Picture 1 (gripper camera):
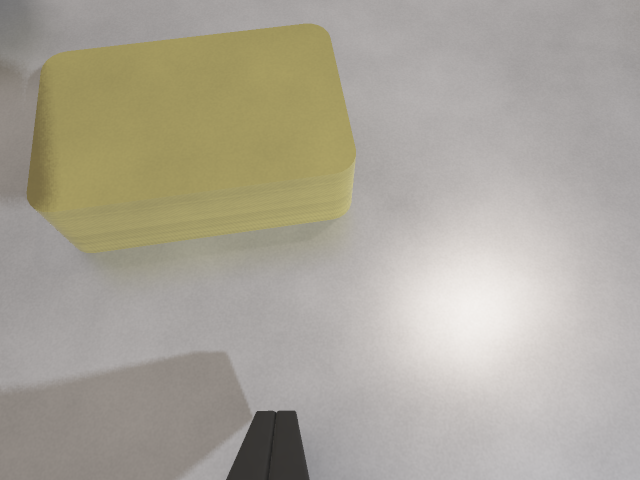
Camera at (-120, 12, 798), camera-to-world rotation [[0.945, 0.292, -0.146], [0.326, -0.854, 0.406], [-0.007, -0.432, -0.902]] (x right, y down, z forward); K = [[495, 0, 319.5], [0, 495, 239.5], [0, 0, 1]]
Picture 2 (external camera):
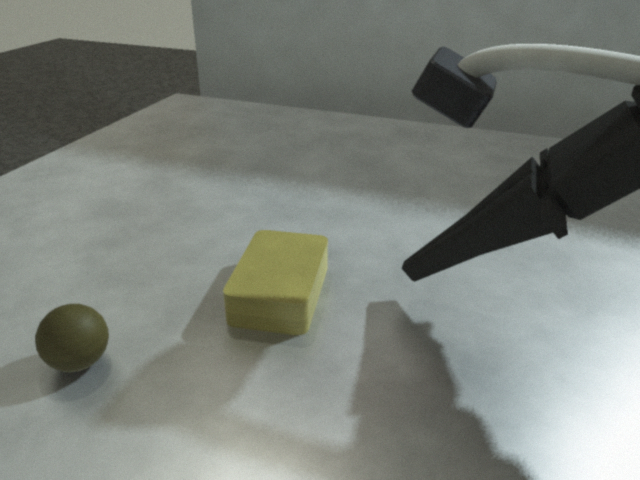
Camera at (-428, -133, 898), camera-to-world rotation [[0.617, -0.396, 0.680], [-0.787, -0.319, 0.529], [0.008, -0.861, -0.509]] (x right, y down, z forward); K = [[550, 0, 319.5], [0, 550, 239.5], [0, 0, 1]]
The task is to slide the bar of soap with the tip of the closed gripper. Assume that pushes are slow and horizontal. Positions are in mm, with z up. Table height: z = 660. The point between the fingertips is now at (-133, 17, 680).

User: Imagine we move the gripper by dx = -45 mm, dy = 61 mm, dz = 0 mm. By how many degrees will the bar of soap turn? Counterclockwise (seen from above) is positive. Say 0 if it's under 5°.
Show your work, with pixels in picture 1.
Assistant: The push goes from (278, 432) to (208, 163).
In picture 1, it goes mostly up.
The center of mass is at (201, 136). Projected to the push's height, it's at (195, 121).
The push's line passes through the center of mass.
Pushing up, through the center of mass, slides it with almost no turn.
Answer: 0

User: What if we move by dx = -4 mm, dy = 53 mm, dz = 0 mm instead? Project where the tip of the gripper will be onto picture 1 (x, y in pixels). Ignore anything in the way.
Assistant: (336, 228)

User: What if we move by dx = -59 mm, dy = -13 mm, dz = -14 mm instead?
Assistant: (47, 409)

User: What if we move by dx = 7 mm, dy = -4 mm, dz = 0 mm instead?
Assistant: (301, 465)

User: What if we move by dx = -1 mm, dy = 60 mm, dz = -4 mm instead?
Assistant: (354, 216)
